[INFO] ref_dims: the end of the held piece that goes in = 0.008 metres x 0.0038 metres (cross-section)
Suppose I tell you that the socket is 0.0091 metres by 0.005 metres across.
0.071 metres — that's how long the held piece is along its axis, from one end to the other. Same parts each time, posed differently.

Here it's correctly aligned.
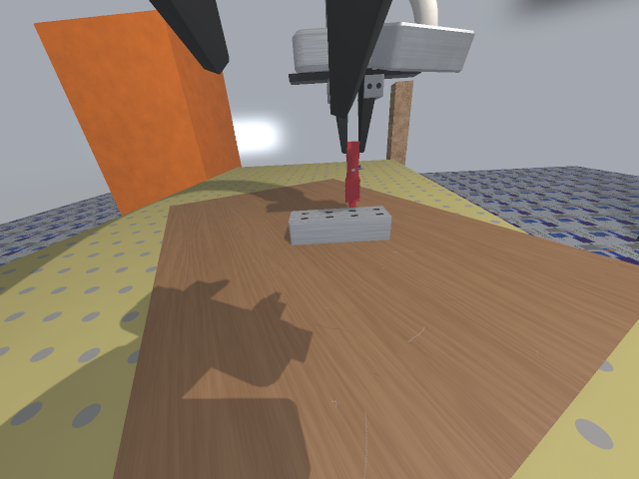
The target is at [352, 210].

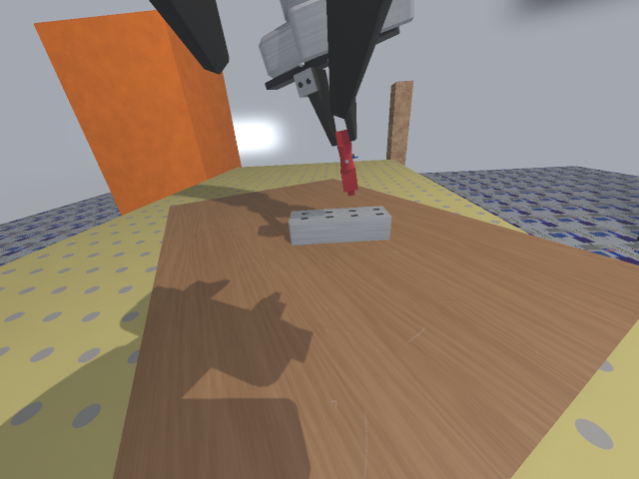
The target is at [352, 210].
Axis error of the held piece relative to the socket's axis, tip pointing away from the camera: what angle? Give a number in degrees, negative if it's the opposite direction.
17
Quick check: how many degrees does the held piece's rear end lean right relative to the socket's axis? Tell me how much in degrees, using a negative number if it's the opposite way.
-7
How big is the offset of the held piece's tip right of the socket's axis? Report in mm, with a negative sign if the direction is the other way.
-1.0

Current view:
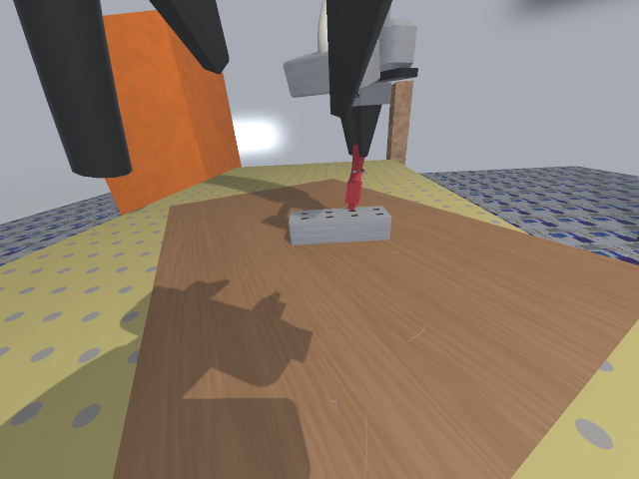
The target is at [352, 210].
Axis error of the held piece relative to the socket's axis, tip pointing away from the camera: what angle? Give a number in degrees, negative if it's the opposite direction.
-9
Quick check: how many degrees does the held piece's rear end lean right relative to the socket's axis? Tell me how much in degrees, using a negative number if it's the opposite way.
8
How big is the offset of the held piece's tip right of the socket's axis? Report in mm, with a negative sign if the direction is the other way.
-1.7

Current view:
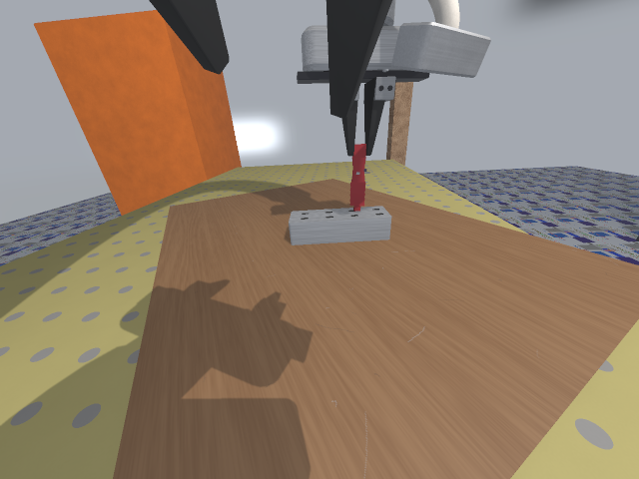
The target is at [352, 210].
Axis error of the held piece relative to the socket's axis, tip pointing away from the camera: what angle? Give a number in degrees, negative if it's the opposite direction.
0
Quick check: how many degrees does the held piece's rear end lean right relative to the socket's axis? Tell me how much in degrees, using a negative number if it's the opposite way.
1
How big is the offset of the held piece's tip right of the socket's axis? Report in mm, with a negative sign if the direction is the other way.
5.3

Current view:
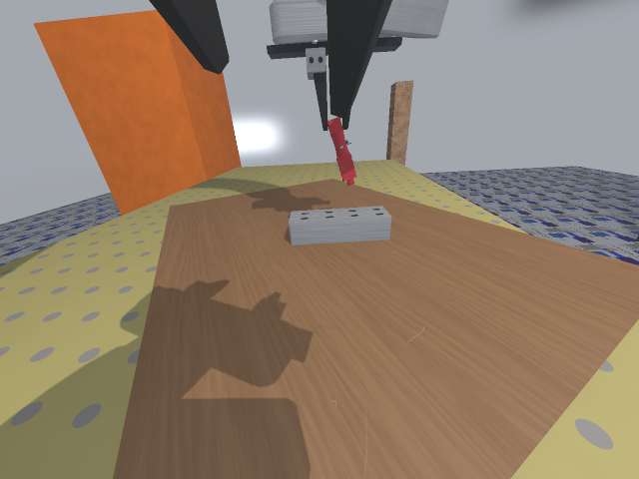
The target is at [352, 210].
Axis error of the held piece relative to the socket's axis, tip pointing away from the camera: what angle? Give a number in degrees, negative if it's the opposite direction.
2
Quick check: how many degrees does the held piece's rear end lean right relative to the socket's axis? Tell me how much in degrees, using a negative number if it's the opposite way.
-16
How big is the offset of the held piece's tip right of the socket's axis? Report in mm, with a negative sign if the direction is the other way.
-1.3

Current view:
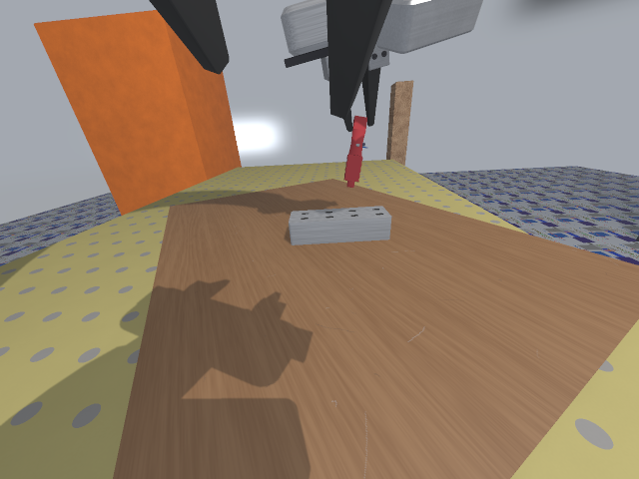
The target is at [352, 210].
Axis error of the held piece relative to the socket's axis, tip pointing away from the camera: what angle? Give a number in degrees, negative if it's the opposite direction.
-15
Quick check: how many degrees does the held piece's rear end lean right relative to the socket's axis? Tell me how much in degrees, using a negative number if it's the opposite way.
9
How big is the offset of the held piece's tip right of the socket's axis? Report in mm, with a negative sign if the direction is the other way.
-2.5

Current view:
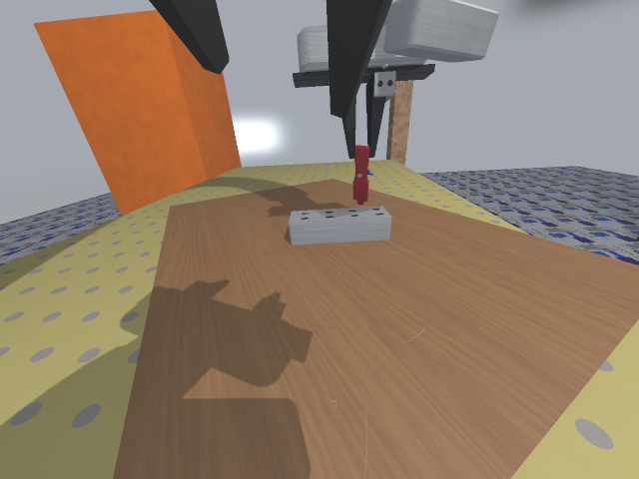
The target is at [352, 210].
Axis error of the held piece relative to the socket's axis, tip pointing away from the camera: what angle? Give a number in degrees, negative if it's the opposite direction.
26
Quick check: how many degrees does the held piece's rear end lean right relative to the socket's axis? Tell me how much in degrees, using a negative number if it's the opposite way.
0
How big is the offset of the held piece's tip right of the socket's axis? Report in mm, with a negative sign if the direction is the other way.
9.0

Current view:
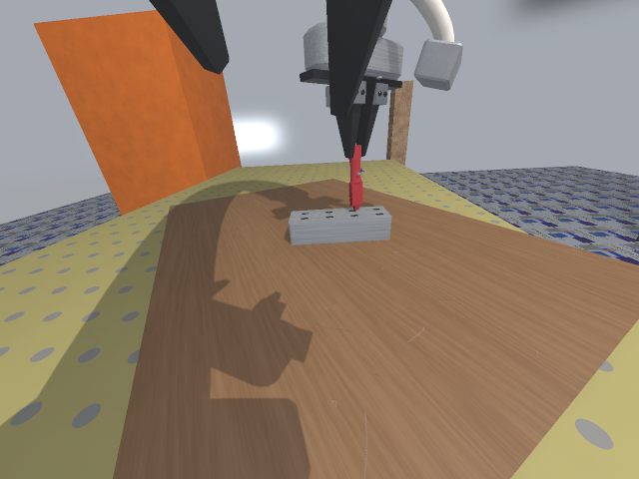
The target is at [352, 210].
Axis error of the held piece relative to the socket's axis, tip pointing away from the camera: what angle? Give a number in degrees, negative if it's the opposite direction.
3
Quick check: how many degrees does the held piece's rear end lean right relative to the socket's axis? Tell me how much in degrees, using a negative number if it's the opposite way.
-2
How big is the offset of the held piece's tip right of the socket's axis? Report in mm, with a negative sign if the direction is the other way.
4.9
